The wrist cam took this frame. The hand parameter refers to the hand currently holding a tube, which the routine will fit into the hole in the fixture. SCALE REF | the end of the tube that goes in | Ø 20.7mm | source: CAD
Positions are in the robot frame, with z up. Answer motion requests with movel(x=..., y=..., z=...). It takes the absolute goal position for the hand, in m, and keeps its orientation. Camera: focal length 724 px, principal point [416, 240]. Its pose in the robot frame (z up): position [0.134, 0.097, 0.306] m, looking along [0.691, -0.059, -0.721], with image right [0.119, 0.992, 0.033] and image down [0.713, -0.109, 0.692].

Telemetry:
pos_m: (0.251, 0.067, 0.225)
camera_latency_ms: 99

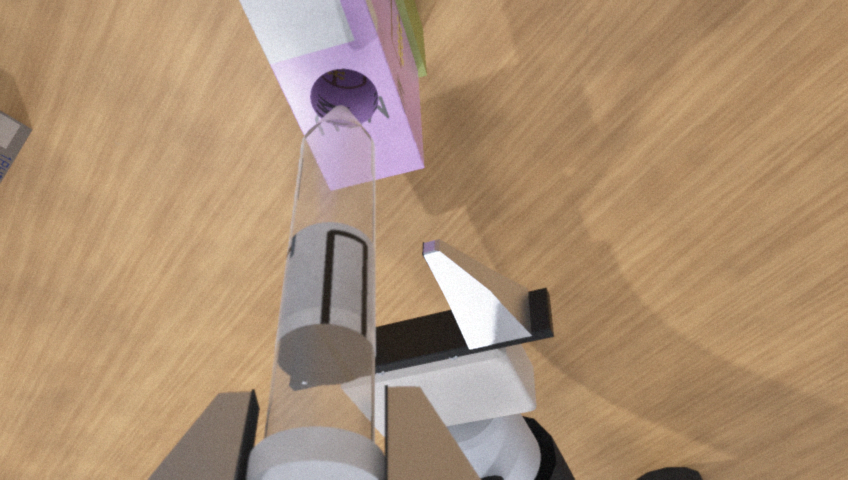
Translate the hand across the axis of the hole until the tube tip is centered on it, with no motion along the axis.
movel(x=0.258, y=0.066, z=0.225)
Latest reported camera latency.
99 ms
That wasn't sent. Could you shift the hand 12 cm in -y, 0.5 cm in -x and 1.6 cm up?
movel(x=0.246, y=-0.053, z=0.241)
